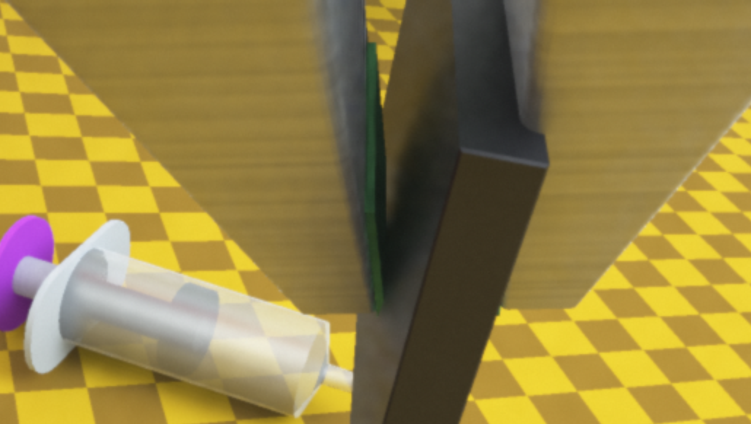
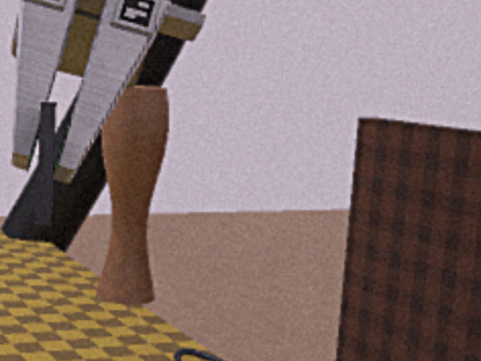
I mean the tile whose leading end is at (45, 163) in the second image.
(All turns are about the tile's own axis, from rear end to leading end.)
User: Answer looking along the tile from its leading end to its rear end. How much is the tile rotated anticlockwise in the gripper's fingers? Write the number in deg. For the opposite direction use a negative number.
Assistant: 14
